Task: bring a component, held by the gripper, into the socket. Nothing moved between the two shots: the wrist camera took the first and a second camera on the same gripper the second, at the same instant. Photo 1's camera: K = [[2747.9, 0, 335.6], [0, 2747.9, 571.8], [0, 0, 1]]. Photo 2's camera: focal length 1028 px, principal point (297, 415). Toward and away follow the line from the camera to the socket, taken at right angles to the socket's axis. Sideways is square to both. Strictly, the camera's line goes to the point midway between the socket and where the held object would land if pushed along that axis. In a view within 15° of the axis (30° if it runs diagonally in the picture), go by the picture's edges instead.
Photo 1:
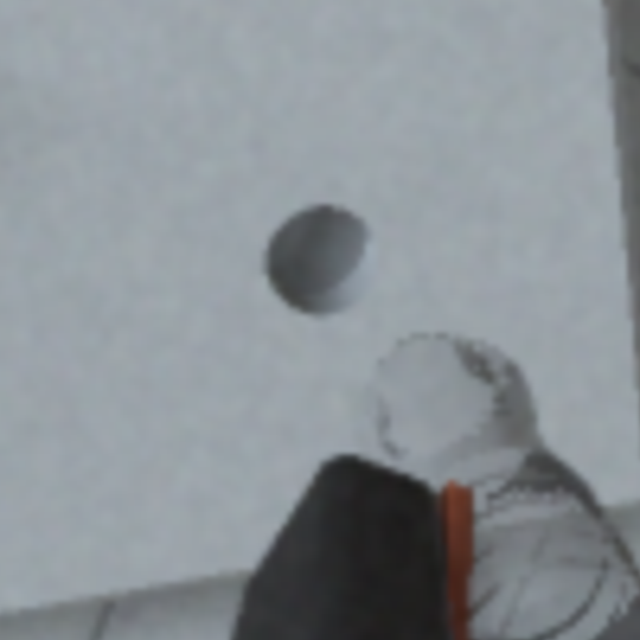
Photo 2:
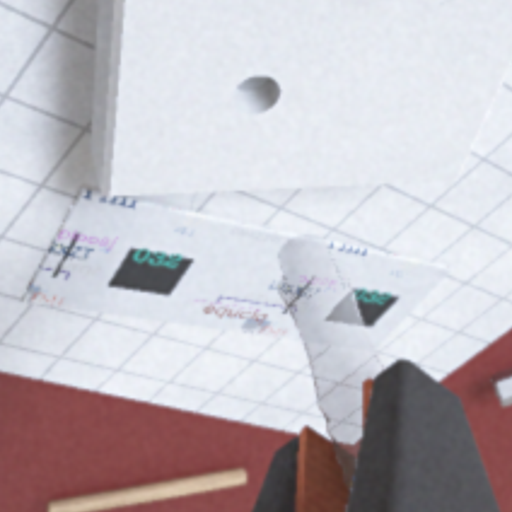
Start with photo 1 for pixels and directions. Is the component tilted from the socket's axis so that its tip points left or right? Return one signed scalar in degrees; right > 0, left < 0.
0
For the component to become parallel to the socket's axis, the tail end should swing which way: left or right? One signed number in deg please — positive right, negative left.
0
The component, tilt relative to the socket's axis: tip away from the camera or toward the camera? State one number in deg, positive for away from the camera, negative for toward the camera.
2
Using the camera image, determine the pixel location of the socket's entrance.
(322, 261)
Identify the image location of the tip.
(430, 393)
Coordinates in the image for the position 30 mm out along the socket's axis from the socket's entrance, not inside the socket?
(388, 406)
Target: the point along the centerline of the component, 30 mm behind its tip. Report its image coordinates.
(521, 580)
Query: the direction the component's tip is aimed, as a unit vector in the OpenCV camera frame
[-0.12, -0.37, 0.92]
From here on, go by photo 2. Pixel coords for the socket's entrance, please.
(256, 95)
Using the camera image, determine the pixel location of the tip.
(302, 250)
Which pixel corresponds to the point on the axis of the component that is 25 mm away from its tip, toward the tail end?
(354, 390)
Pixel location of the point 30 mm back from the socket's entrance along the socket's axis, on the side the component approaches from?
(304, 240)
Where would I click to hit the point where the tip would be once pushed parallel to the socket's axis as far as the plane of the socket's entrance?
(255, 108)
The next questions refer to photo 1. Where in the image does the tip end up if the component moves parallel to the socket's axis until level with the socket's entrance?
(359, 251)
